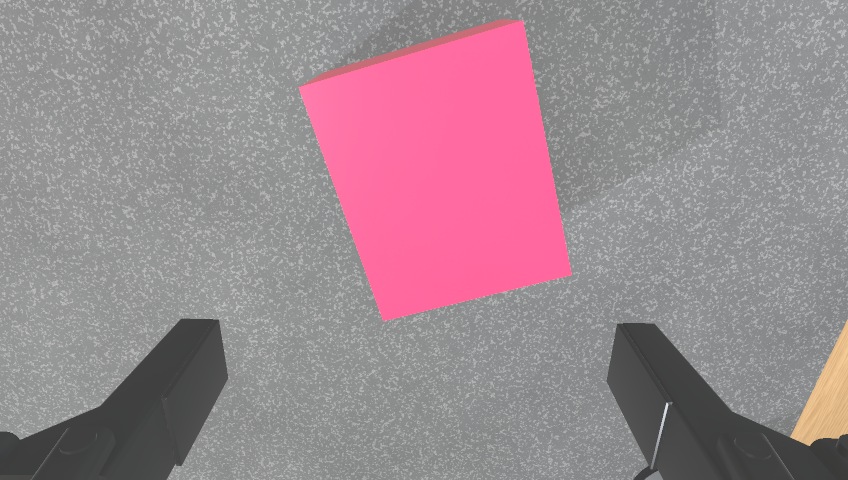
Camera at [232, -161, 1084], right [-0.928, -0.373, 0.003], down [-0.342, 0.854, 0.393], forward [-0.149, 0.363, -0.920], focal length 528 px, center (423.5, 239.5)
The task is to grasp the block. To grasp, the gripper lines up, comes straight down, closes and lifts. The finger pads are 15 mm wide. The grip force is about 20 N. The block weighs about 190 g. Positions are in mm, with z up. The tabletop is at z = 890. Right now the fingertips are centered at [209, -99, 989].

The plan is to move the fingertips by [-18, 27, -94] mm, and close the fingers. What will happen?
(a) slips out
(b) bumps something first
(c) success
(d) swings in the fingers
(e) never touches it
a
